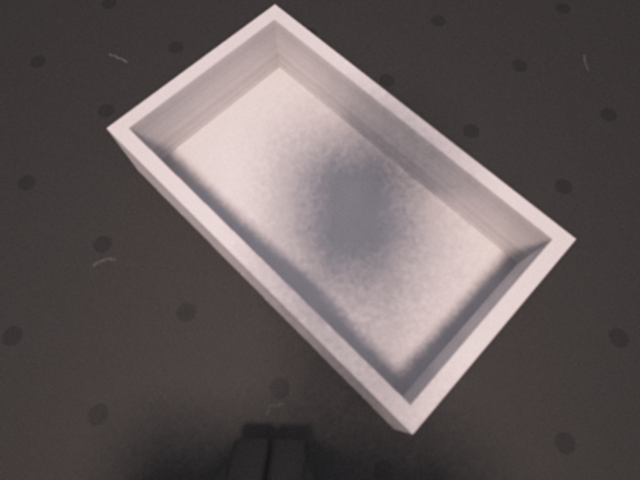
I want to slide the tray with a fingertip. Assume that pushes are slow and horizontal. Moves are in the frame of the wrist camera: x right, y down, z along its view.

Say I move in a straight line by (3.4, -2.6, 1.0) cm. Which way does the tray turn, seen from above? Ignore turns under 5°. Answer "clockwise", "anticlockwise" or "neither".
anticlockwise
